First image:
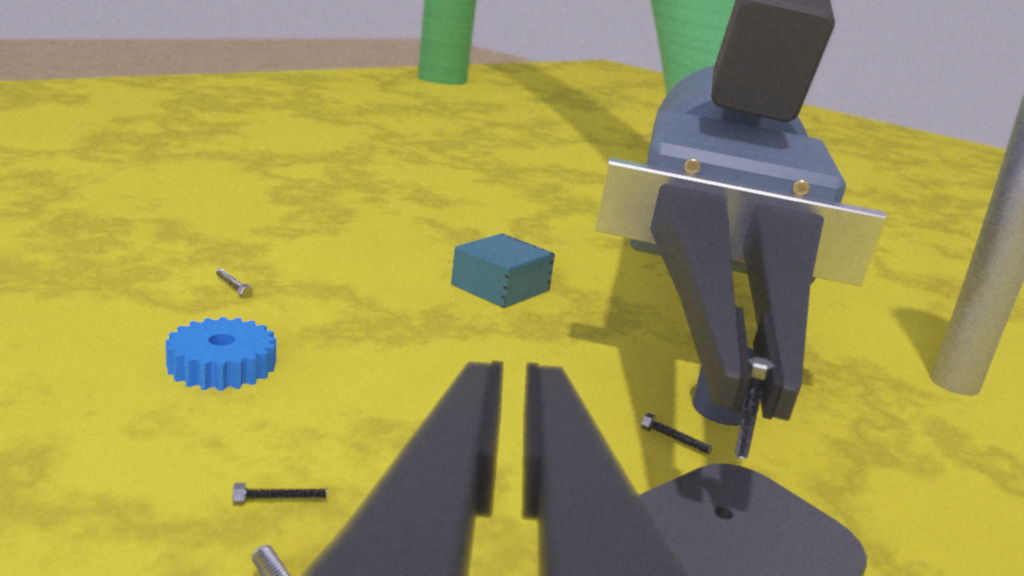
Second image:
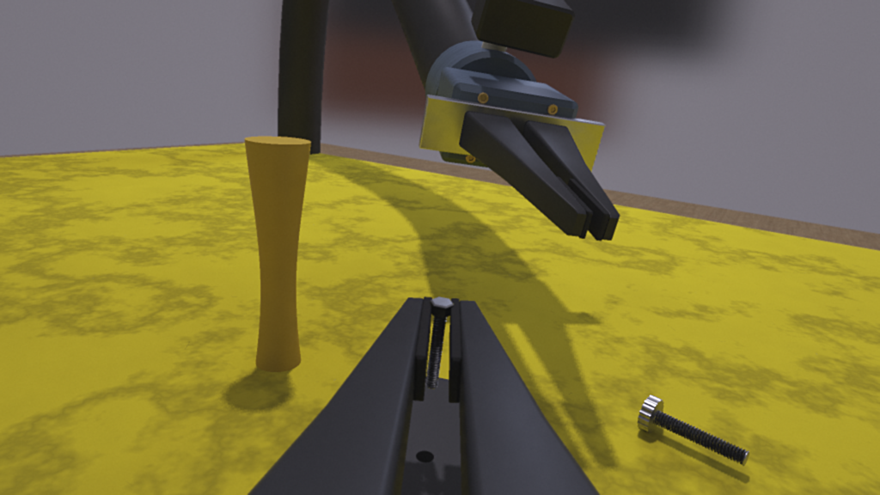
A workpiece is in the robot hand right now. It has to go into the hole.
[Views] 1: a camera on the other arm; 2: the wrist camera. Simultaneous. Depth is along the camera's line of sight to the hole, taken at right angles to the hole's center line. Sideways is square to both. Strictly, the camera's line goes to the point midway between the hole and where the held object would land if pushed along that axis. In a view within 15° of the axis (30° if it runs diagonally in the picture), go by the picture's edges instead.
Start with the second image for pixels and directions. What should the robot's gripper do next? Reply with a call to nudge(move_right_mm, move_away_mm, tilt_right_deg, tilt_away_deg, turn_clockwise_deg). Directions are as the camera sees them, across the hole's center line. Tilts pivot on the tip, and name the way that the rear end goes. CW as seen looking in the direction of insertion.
nudge(-0.1, -3.1, -2, 3, 0)
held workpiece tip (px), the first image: (741, 455)
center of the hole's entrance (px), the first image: (723, 513)
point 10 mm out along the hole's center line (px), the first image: (733, 476)
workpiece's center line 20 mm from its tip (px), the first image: (759, 371)
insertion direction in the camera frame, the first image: [-0.12, 0.92, 0.38]
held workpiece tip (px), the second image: (431, 385)
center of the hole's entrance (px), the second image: (424, 456)
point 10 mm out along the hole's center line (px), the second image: (428, 420)
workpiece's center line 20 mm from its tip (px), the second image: (441, 310)
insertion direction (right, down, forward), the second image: [-0.08, 0.96, 0.28]
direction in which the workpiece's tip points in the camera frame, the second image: [-0.11, 0.94, 0.34]
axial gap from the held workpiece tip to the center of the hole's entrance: 17 mm
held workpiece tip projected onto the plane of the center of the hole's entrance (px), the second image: (426, 448)
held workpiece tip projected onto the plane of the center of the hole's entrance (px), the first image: (723, 521)
